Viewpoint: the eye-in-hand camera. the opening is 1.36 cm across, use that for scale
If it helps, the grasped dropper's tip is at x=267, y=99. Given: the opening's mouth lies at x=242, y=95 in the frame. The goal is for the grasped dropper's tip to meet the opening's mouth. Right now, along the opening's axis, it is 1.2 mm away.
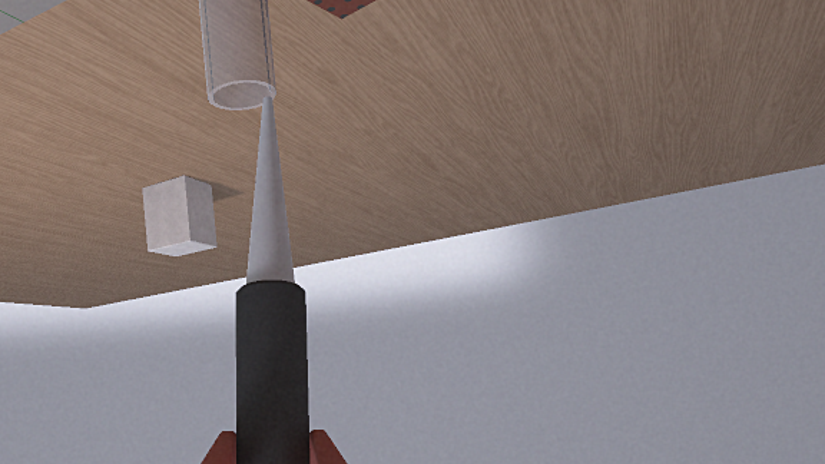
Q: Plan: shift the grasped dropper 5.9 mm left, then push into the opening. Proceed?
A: Not yet. Tilt the grasped dropper's back end 4° right and 9° farther from the camera, pivoting on its leading end. Then make that move, and guide it straight in.
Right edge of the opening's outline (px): x=271, y=92
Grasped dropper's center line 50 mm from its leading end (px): x=270, y=304
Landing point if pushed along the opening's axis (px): x=267, y=94
